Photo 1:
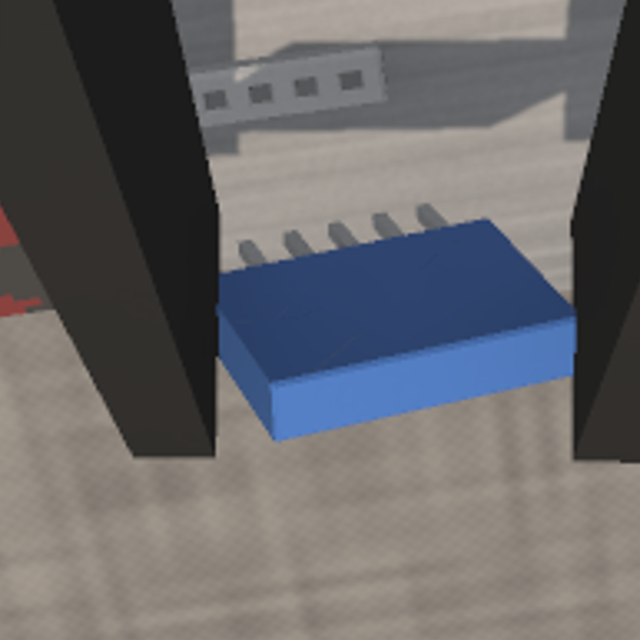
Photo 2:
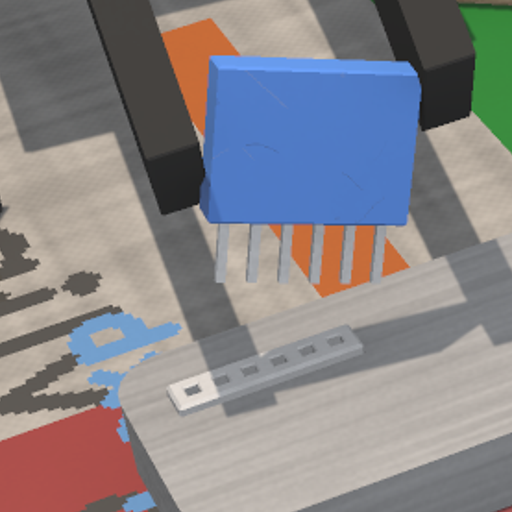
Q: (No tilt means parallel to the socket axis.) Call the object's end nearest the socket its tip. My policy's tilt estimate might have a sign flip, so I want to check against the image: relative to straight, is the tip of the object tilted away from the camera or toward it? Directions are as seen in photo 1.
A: The tip is tilted away from the camera.

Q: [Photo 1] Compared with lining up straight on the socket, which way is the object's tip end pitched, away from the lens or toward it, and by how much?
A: Away from the lens, 12°

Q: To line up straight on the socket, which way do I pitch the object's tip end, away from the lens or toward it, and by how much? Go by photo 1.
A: Toward the lens, 12°

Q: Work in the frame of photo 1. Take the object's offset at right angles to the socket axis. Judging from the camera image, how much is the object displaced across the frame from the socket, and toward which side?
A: 4.9 mm toward the right

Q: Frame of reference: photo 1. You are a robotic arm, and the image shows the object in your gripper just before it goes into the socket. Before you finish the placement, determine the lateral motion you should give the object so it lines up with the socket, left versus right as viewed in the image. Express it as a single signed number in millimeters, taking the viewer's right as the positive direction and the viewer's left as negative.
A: -4.9 mm

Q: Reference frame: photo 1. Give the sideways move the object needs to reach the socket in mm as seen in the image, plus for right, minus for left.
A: -4.9 mm

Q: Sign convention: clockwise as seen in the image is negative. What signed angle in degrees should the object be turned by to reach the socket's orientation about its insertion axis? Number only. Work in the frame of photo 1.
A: 7

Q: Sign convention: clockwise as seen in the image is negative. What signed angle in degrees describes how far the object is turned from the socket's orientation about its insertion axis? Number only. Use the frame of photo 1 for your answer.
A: -7

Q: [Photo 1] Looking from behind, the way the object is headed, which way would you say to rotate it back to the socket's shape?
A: Counterclockwise.

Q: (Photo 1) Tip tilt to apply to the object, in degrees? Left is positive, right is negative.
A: -17°

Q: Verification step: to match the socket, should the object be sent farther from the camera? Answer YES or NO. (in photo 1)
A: NO

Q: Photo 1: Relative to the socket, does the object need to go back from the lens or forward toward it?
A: Forward toward the lens, 3.7 mm.

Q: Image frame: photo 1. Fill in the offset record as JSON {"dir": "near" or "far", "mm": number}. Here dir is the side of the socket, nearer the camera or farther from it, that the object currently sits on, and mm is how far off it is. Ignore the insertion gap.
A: {"dir": "far", "mm": 3.7}
